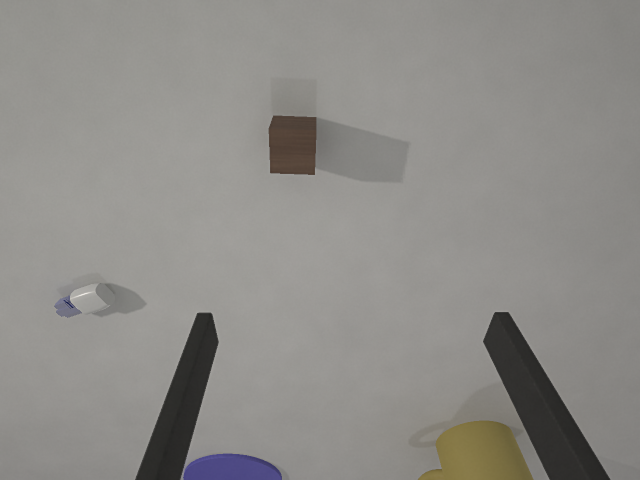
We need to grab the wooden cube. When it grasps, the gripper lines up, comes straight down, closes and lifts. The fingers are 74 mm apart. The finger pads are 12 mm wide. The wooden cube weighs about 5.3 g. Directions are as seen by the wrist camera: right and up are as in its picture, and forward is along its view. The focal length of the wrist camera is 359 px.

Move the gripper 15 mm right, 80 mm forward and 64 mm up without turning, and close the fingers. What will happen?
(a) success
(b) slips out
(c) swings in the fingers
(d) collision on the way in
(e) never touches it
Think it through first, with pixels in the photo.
Open fingertips: [292, 157] and [441, 158]
Their height above the table: 6 mm
Way in: a finger hits the wooden cube at [289, 157].
Answer: d

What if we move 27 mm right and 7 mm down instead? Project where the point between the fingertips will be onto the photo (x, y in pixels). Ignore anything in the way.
[450, 353]

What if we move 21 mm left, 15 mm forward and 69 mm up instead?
[281, 97]
